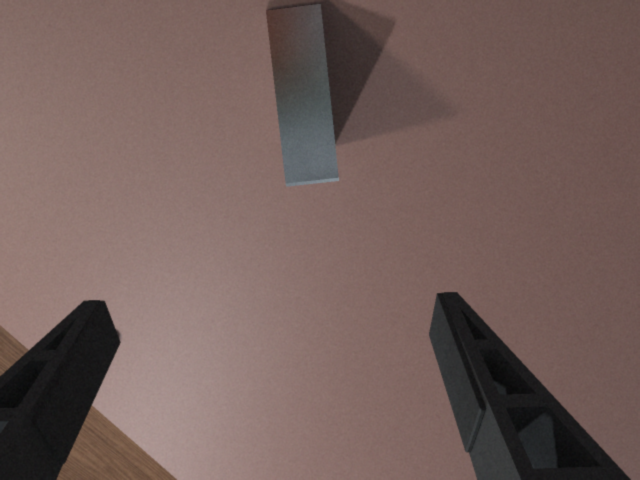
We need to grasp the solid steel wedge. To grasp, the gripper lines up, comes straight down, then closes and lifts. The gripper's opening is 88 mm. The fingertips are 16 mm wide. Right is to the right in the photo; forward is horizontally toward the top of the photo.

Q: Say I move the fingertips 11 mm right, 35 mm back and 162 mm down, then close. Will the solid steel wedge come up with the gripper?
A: No.
